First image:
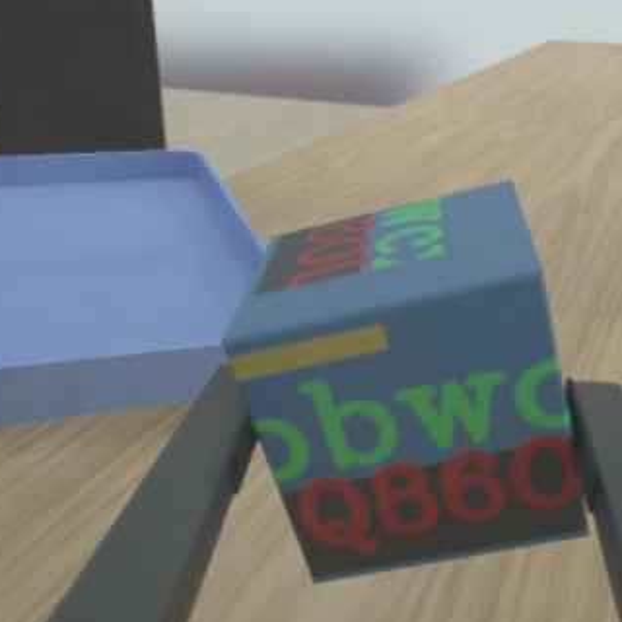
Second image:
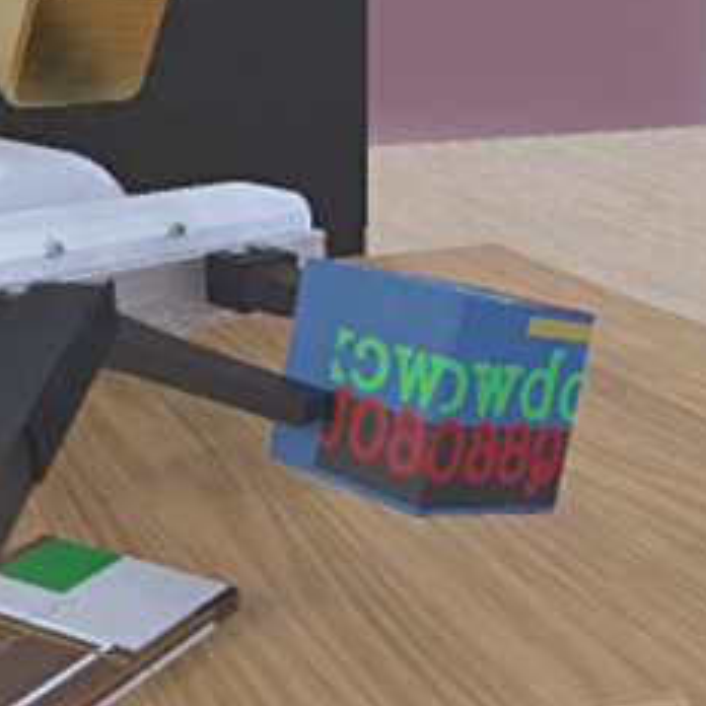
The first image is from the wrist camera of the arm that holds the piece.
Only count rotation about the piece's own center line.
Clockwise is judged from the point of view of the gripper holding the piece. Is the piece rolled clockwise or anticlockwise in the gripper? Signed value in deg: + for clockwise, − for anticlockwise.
-15.9
